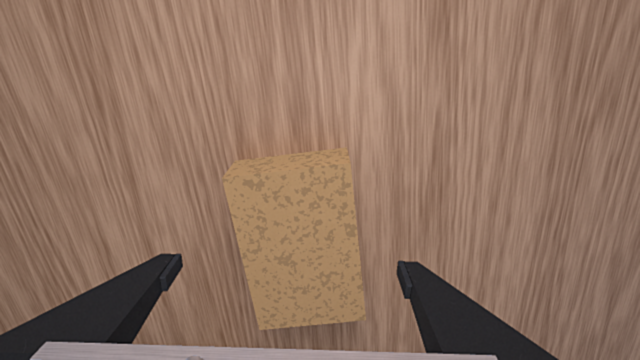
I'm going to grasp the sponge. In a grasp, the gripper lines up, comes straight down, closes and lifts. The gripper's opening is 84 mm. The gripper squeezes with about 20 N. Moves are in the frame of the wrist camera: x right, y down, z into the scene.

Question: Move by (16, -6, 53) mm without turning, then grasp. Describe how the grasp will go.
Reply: A finger hits the sponge on the way in.
